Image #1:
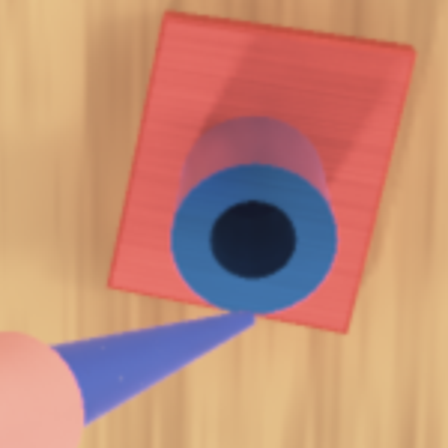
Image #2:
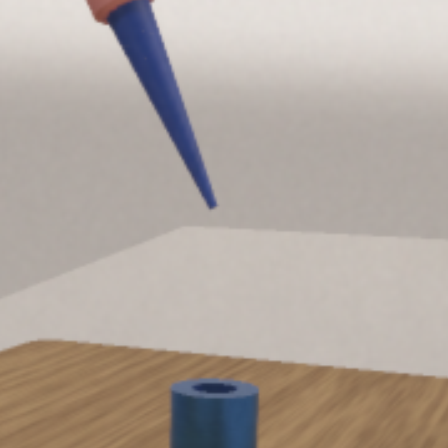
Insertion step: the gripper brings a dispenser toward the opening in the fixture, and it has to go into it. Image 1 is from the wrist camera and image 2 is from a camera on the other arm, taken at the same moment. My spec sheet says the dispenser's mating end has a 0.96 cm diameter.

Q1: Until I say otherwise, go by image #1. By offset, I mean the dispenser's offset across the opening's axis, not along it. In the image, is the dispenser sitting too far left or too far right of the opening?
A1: Left
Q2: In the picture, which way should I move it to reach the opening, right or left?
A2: right
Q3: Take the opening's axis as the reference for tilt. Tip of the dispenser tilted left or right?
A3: Right
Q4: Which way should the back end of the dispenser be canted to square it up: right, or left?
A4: It should be canted right.
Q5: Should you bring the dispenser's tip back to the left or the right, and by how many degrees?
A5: The left, 27.4°
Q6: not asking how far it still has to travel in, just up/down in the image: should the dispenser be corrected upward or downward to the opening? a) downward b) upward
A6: b
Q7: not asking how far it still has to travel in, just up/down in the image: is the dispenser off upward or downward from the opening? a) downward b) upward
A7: a
